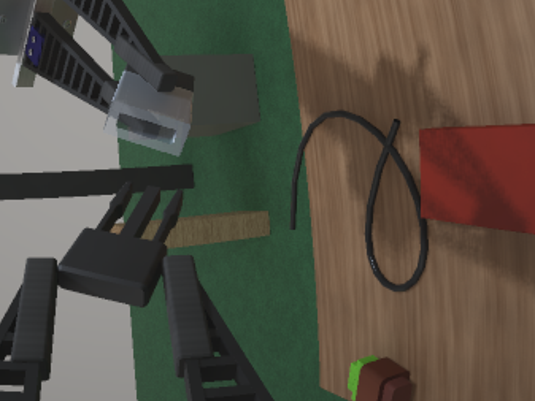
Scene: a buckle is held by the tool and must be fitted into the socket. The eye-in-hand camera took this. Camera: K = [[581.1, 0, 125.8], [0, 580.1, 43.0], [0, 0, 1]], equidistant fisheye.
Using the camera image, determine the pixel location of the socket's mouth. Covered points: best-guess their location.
(146,128)
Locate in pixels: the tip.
(154,193)
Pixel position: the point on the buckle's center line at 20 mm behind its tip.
(135,226)
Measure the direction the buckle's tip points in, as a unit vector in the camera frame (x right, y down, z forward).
[0.32, -0.29, 0.90]
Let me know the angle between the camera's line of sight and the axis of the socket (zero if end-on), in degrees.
27.1°
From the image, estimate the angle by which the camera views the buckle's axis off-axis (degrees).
35.4°
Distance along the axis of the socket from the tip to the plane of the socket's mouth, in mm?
29 mm
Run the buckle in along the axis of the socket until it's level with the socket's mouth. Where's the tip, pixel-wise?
(161,151)
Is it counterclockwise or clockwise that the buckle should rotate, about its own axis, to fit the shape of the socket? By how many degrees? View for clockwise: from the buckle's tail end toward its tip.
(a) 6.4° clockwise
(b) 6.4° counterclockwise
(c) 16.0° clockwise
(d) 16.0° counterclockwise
c
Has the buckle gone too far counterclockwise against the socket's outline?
Yes
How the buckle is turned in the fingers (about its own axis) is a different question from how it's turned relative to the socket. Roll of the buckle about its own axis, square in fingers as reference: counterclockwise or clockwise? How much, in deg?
clockwise, 0.2°
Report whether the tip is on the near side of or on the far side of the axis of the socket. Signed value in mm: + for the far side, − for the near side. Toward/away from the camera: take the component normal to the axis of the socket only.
8
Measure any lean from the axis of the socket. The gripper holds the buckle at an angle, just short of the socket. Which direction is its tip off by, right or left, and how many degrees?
Right, 10.8 degrees
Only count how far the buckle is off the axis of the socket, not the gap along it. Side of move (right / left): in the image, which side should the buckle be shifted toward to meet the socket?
Left
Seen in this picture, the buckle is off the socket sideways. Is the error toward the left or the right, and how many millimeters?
Toward the right, 7 mm
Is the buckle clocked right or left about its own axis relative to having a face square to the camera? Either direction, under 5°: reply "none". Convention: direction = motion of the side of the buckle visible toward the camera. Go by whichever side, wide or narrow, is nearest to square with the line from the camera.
left
